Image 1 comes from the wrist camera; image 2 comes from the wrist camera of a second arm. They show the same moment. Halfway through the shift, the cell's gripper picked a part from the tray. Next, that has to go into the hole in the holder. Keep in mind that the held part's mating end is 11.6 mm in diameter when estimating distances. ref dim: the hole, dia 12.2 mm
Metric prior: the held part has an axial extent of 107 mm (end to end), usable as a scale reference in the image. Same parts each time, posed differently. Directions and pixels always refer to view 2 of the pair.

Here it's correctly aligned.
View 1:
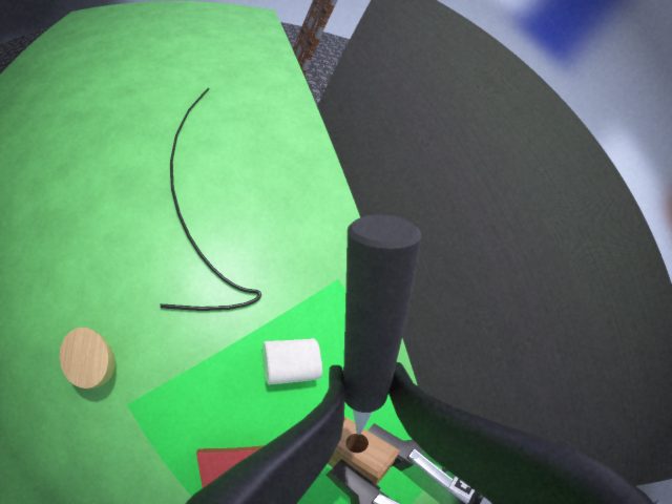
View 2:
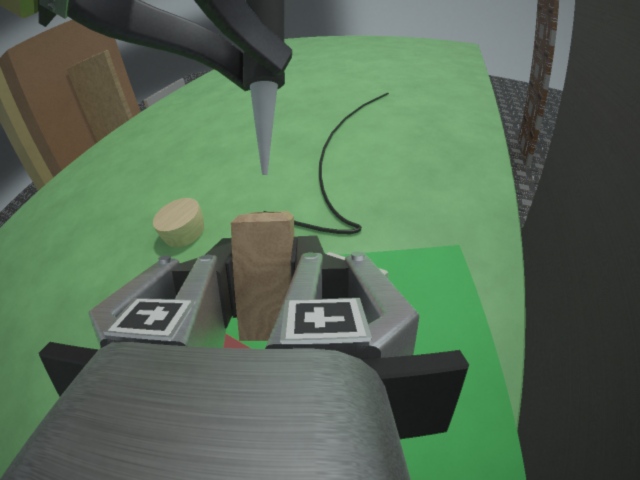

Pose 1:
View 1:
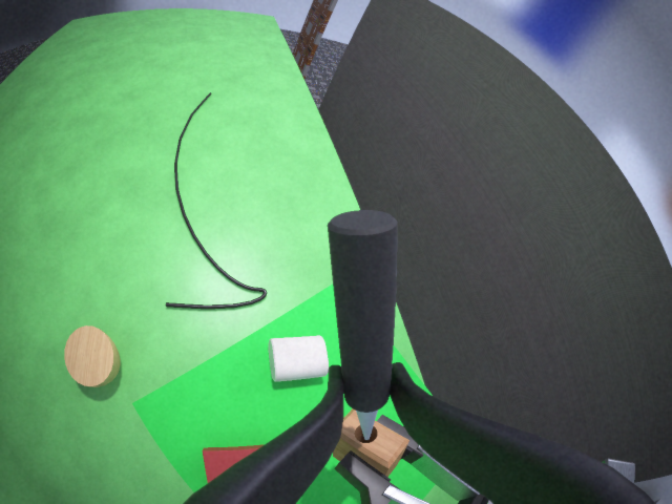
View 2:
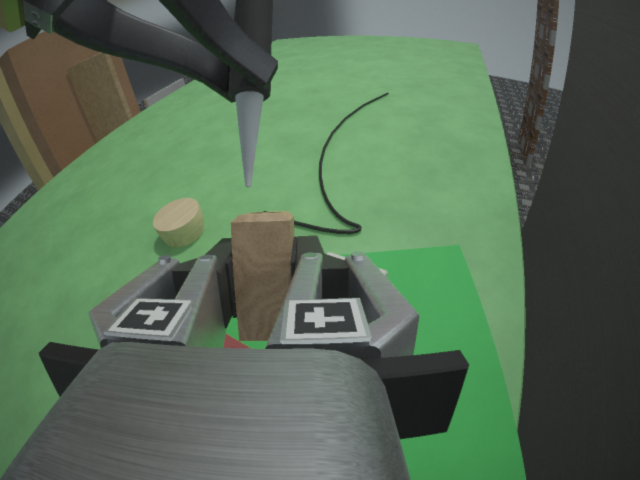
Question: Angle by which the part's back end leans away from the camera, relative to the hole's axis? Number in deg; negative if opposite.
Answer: +5
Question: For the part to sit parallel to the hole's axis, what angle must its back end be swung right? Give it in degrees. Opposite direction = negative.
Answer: -1
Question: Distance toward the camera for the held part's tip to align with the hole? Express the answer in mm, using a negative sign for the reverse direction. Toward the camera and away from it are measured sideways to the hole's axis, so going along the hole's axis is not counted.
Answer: -3.3
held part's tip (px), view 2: (248, 186)

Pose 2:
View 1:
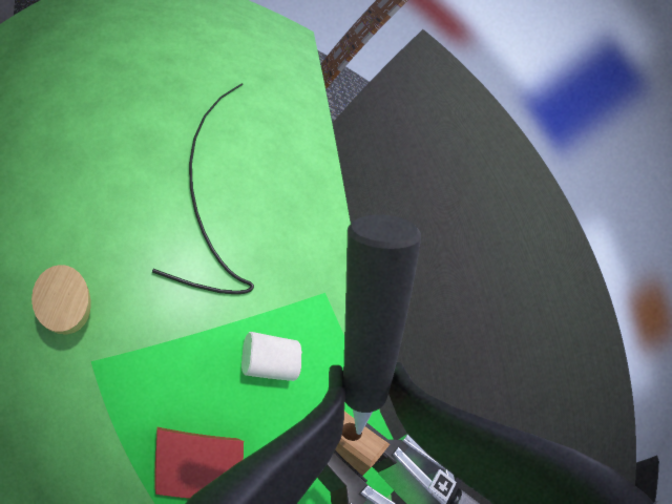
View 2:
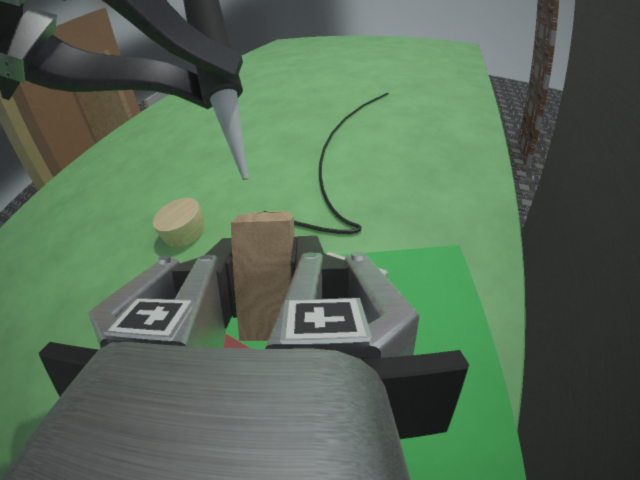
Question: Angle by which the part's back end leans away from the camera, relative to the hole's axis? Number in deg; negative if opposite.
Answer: +10
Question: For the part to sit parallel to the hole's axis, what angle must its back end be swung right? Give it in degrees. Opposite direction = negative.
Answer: +14
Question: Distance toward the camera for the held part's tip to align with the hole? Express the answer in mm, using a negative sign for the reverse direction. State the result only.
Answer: -3.7
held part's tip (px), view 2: (245, 179)
